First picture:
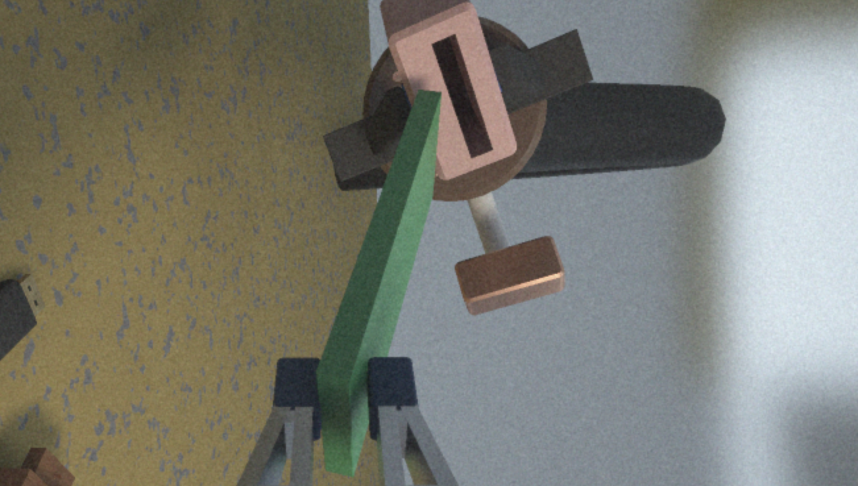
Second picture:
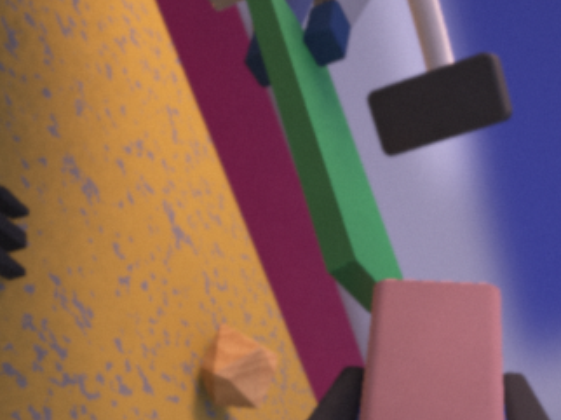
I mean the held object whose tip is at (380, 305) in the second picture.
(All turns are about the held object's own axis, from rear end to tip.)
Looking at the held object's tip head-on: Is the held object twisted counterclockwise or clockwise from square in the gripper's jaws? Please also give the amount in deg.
clockwise, 2.0°
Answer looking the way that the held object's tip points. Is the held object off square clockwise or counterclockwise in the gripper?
counterclockwise
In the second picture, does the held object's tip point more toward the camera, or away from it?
toward
